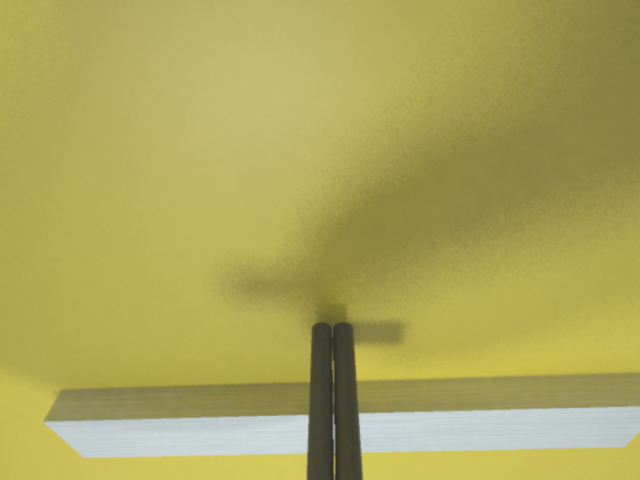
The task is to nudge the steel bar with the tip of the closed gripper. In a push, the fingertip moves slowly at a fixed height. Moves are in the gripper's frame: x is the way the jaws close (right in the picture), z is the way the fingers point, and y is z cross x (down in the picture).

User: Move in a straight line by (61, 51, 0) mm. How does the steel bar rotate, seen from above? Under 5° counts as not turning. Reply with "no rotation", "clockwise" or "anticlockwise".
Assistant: clockwise

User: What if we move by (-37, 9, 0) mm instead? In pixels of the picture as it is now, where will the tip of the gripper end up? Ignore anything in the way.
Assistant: (218, 362)
